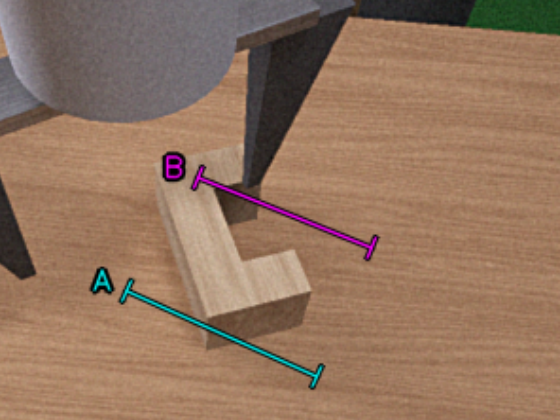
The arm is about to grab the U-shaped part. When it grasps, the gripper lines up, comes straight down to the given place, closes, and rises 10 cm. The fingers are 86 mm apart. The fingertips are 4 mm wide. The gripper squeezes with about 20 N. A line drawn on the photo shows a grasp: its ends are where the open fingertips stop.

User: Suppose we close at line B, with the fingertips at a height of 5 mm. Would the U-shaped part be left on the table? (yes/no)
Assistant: yes
